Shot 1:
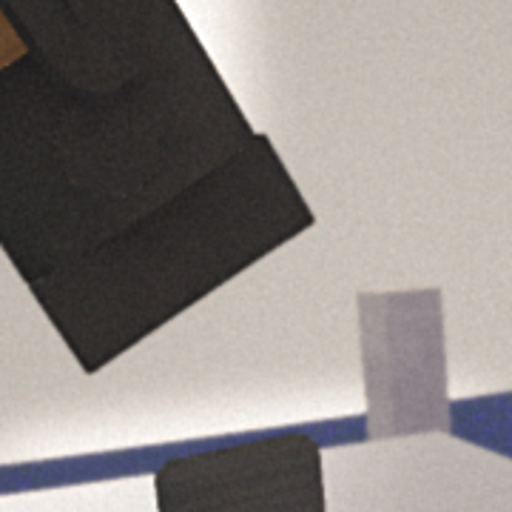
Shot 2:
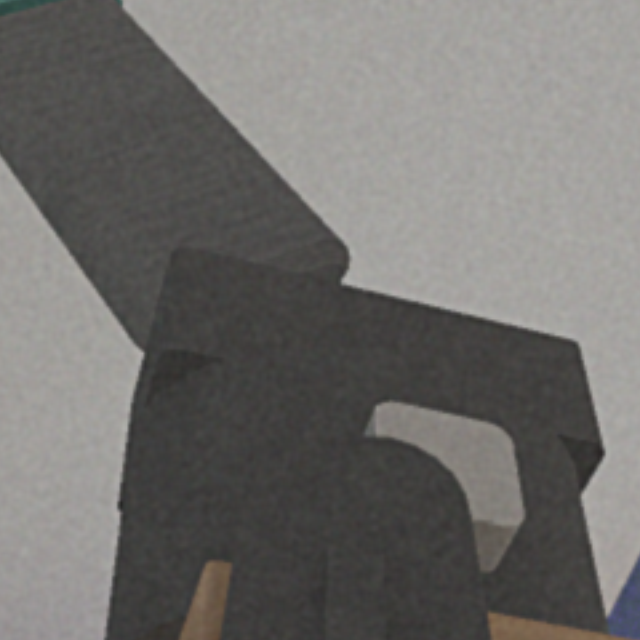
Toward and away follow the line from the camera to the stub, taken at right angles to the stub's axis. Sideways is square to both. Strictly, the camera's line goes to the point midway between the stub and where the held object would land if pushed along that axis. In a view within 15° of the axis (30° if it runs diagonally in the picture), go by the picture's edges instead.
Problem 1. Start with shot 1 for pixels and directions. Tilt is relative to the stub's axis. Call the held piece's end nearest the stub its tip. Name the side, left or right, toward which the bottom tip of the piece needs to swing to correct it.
left

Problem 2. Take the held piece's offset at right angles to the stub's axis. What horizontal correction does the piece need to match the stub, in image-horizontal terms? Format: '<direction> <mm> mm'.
right 3.9 mm

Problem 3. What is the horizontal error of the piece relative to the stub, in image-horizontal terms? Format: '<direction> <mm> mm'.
left 3.9 mm

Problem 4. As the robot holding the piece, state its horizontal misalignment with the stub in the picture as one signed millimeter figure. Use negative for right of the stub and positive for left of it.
+3.9 mm

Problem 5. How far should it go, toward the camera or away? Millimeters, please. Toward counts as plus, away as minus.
+6.4 mm

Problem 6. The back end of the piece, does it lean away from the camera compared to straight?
No

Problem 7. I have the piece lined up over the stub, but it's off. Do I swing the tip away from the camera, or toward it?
Toward the camera.
